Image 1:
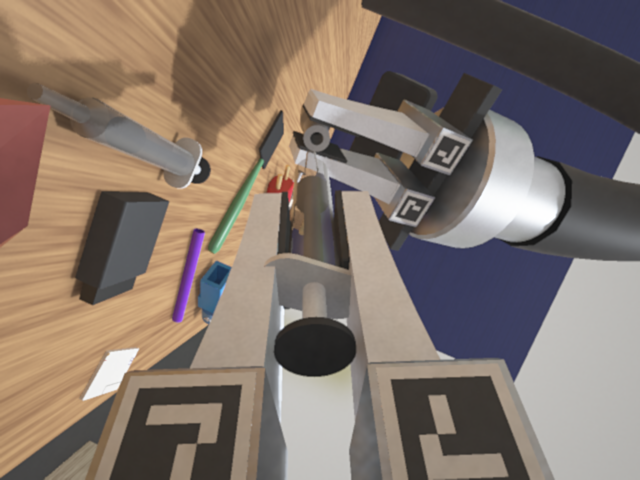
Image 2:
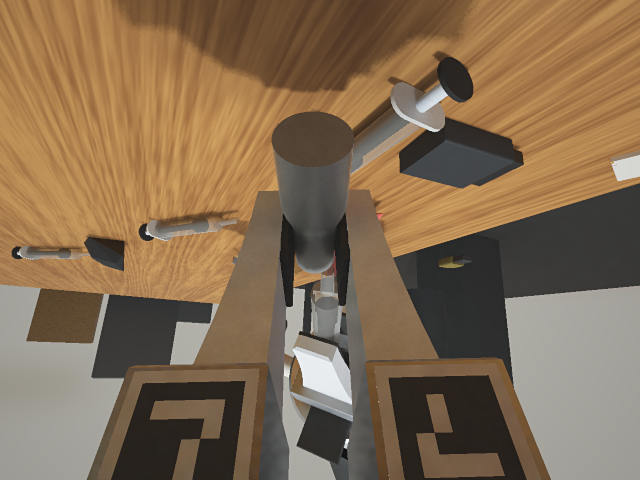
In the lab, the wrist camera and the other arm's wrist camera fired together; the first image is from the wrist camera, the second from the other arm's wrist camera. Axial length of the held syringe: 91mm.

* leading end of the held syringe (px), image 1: (311, 155)
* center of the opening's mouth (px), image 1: (316, 138)
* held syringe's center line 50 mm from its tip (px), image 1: (312, 223)
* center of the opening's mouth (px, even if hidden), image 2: (314, 256)
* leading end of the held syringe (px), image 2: (327, 270)
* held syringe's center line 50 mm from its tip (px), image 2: (326, 325)
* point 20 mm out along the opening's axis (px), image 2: (315, 287)
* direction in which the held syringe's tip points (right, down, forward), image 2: [-0.01, -0.55, -0.84]
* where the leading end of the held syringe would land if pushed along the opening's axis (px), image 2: (328, 252)
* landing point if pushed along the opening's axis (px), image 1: (310, 146)
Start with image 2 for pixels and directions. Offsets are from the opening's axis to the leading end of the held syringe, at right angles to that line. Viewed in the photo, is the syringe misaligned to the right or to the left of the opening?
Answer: Right
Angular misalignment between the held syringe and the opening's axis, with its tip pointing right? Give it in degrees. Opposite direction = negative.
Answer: -0.8
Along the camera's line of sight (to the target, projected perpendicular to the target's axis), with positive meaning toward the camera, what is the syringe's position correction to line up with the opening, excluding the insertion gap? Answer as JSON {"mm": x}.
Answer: {"mm": 1}
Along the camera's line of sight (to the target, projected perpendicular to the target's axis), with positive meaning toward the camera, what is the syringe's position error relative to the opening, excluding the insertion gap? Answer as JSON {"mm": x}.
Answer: {"mm": -1}
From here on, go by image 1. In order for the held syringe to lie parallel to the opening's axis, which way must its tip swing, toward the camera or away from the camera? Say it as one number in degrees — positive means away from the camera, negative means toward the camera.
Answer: 0.8
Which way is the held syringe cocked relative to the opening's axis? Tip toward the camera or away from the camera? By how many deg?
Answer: toward, 0.8°
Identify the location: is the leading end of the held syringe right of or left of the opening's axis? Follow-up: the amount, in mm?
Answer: left, 3 mm
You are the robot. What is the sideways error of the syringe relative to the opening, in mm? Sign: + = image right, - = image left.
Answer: -3 mm
